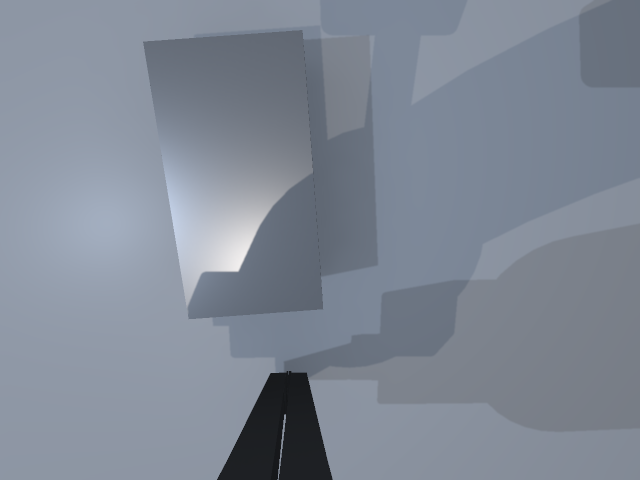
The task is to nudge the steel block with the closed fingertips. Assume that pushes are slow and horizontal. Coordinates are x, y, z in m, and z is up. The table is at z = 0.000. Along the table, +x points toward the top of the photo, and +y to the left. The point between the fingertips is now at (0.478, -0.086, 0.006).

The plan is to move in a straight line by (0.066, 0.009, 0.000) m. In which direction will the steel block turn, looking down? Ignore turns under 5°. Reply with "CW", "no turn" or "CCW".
no turn

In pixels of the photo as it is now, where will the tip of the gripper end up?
(262, 218)

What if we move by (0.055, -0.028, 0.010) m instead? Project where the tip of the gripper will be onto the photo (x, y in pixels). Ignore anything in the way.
(363, 256)

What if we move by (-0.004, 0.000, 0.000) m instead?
(289, 389)
